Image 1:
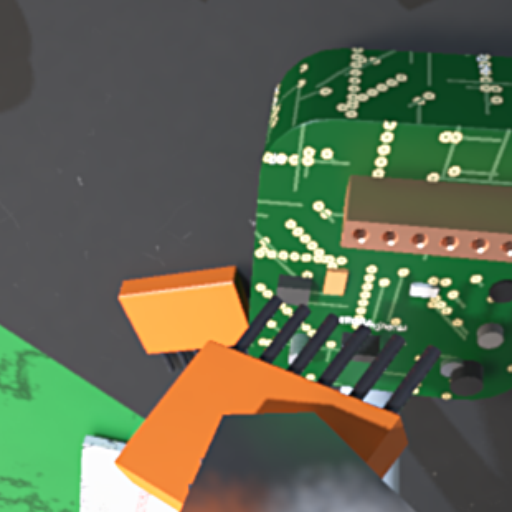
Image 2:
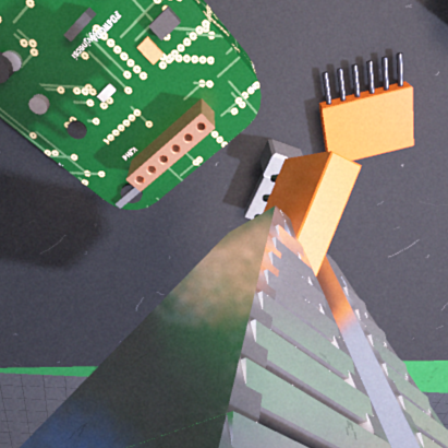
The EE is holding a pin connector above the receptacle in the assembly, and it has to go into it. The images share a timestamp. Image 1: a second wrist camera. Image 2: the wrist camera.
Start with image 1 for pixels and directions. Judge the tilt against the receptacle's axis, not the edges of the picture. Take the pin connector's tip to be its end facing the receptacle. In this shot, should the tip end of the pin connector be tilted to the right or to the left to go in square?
It should be tilted to the left.
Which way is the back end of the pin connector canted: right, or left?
It's canted left.
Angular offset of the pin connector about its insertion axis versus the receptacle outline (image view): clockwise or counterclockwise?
counterclockwise
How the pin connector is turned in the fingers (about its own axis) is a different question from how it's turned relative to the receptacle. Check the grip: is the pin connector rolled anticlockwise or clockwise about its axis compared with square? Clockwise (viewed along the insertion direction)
anticlockwise
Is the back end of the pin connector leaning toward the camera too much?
No
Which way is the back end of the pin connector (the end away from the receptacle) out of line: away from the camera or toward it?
Away from the camera
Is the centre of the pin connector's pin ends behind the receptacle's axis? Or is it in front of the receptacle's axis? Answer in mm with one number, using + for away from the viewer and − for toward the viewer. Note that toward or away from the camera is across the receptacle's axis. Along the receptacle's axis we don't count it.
-18.4
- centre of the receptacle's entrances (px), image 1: (433, 241)
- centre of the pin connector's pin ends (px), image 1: (349, 323)
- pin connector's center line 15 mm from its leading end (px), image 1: (285, 408)
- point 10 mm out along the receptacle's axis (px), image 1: (433, 283)
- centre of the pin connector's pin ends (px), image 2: (253, 227)
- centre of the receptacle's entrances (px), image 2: (169, 154)
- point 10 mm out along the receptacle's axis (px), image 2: (167, 170)
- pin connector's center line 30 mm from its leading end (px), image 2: (302, 242)
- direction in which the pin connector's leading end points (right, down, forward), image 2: [-0.28, -0.09, 0.96]
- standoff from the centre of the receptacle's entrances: 35.7 mm
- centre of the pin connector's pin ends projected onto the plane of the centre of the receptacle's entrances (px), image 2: (243, 159)
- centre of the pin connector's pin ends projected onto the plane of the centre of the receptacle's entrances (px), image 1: (363, 154)
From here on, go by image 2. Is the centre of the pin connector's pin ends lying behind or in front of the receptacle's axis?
behind
